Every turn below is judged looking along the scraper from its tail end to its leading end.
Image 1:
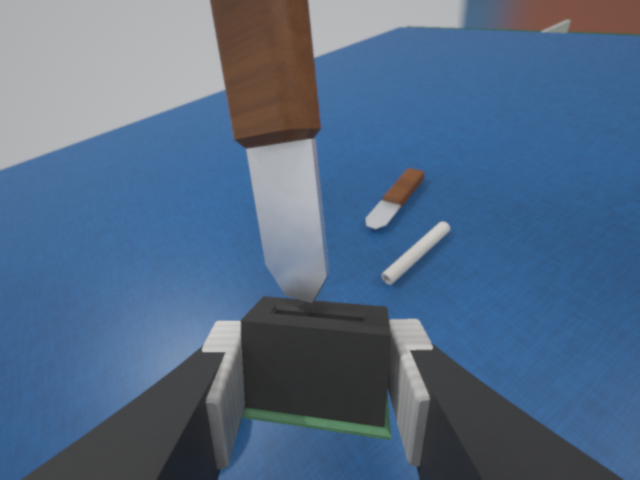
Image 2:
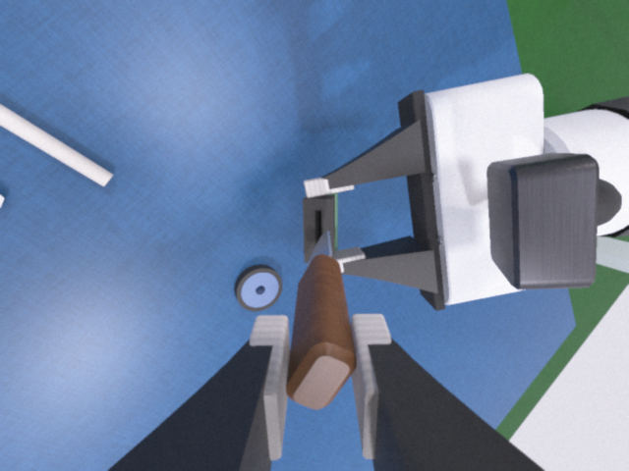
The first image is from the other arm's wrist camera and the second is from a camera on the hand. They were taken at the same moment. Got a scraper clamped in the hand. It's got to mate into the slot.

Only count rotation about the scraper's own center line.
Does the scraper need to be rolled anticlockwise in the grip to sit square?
Yes
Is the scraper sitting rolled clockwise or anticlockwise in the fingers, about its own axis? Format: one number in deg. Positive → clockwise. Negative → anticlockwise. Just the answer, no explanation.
+29
